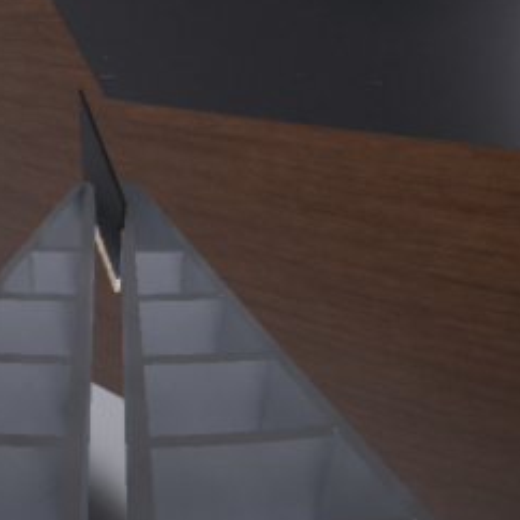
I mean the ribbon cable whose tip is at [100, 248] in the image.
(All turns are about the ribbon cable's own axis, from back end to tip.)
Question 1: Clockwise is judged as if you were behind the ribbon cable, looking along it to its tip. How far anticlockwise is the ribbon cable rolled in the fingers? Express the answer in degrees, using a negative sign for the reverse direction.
19
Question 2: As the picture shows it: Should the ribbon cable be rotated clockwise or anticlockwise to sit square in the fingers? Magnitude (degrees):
19 deg clockwise
